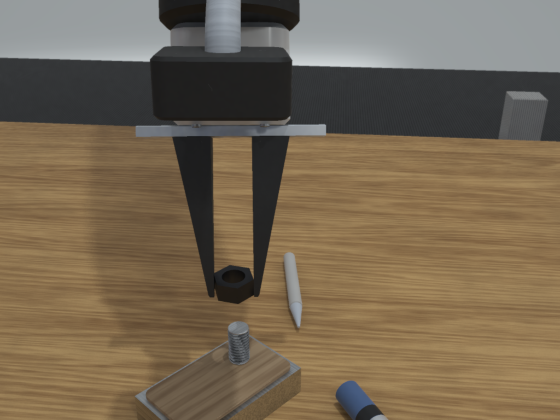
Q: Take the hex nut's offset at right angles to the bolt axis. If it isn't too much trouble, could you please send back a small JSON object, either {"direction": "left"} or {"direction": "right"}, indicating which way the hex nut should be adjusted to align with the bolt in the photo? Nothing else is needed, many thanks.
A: {"direction": "right"}
